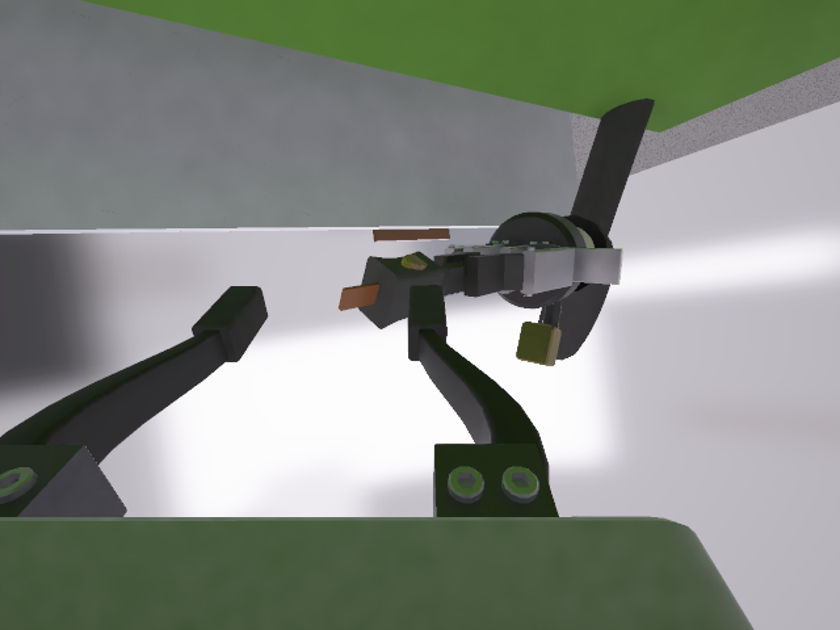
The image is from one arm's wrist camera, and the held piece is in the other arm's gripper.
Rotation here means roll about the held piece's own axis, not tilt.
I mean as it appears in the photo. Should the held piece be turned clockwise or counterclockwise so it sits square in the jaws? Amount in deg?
25° counterclockwise
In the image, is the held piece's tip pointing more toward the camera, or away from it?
Toward
